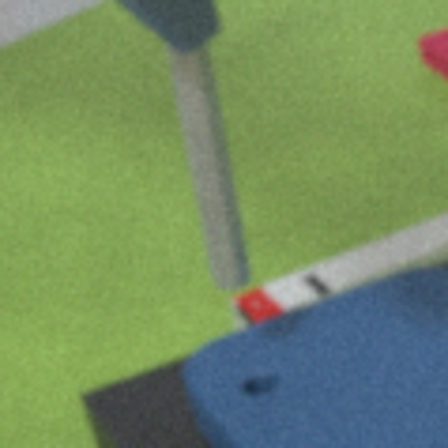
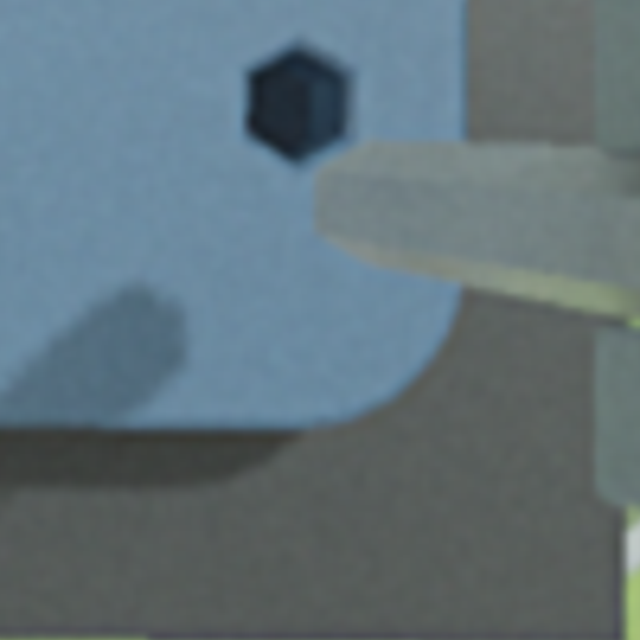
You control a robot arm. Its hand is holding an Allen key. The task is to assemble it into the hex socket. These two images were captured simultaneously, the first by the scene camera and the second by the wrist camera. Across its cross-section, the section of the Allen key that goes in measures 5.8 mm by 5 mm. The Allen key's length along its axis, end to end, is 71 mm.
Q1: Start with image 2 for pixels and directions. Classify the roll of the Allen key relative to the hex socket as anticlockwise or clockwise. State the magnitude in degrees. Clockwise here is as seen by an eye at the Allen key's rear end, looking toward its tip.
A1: Anticlockwise, 1 deg
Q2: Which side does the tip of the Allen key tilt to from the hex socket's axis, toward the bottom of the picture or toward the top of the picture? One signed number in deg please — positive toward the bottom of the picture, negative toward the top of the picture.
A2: -2
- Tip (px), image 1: (232, 282)
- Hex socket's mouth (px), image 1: (260, 382)
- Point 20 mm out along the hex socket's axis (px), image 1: (230, 266)
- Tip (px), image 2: (367, 201)
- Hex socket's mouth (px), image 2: (298, 105)
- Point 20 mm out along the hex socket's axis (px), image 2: (433, 85)
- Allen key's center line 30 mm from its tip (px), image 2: (571, 226)
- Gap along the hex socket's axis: 14.4 mm
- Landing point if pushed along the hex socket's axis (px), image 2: (276, 205)
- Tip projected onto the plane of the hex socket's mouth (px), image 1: (253, 365)
